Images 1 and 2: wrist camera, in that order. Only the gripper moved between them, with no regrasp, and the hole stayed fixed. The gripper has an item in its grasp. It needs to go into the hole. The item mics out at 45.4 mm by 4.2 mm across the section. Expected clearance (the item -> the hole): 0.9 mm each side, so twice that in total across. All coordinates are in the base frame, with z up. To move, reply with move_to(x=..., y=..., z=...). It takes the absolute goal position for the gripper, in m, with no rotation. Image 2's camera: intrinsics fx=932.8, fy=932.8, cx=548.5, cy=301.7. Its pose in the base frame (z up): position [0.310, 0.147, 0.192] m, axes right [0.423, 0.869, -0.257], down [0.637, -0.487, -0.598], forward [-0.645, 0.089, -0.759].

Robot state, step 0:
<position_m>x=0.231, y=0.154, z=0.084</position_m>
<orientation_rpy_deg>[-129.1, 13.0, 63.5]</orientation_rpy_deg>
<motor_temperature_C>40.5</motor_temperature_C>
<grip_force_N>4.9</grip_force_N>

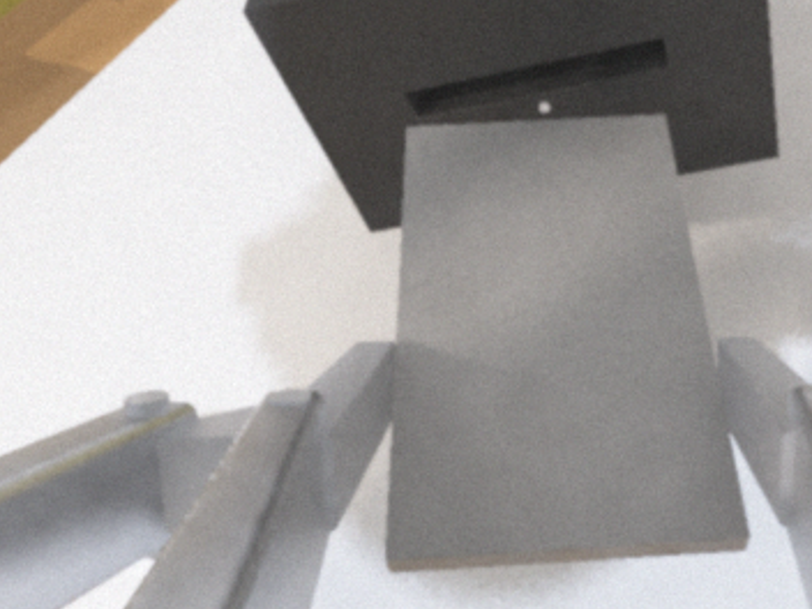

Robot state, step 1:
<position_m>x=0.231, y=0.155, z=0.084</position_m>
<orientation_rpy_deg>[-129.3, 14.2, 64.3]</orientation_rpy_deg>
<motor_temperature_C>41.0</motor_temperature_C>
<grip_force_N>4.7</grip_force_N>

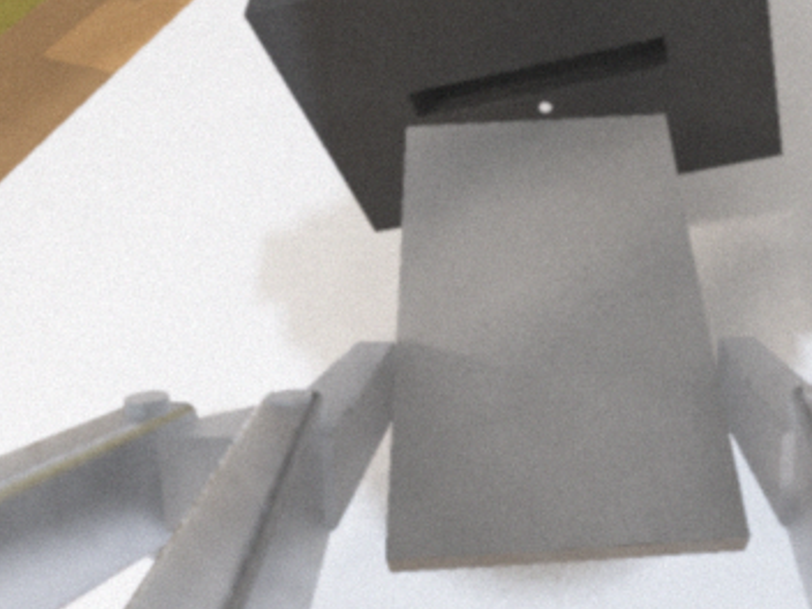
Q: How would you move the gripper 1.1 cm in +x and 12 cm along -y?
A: move_to(x=0.242, y=0.035, z=0.084)
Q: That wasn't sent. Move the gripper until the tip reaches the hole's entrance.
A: move_to(x=0.223, y=0.160, z=0.088)
